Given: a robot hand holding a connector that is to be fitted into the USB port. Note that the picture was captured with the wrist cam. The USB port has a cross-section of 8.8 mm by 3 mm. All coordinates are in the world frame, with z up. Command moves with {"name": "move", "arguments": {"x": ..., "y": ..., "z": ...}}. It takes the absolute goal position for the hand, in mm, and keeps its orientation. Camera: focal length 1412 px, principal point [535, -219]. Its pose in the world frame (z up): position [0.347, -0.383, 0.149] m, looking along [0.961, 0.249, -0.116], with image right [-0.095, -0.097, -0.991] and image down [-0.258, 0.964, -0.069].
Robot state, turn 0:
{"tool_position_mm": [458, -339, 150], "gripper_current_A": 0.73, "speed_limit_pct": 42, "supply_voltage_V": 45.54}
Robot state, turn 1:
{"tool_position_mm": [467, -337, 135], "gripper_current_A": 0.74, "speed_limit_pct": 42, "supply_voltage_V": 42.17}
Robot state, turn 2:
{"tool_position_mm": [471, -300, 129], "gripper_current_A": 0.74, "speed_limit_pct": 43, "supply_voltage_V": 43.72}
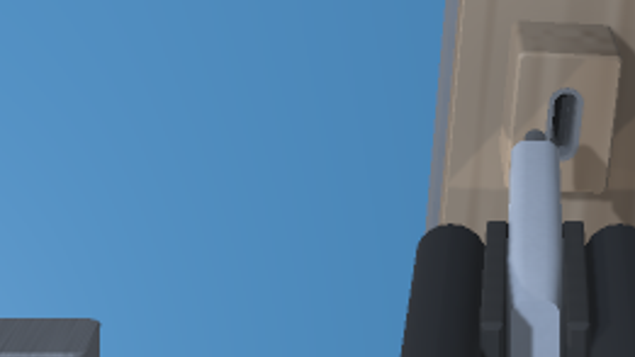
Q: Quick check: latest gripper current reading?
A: 0.74 A
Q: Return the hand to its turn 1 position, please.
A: {"name": "move", "arguments": {"x": 467, "y": -337, "z": 135}}
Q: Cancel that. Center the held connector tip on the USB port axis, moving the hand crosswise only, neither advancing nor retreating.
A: {"name": "move", "arguments": {"x": 471, "y": -299, "z": 124}}
